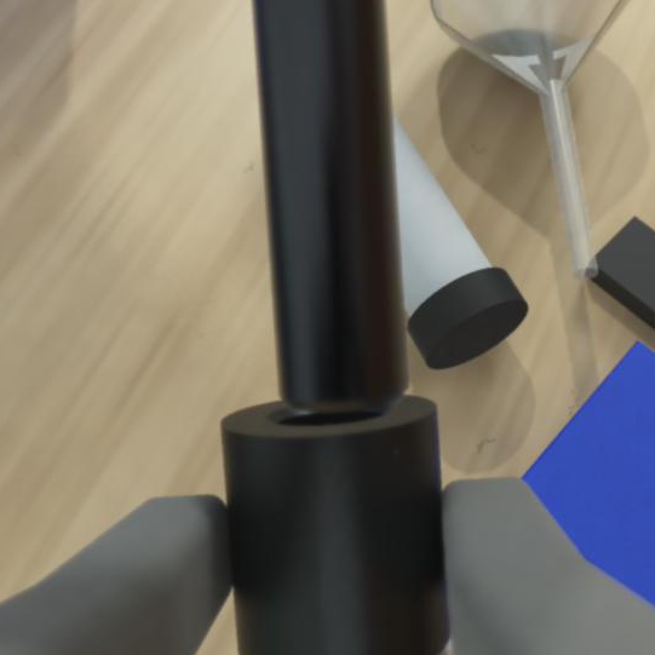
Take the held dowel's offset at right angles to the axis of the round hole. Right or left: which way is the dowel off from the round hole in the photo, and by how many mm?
Right, 1.4 mm
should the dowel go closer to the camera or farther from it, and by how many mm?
farther from the camera, 25.3 mm
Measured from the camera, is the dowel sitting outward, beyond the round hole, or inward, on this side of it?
Inward
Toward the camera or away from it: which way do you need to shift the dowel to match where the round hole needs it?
Away
